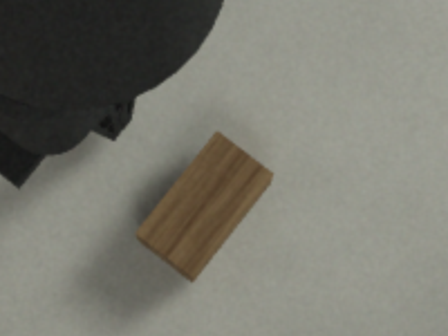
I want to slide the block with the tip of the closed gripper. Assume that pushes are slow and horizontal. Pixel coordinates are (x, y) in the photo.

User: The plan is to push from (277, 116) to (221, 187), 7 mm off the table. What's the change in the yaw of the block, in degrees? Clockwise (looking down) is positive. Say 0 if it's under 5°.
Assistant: 0
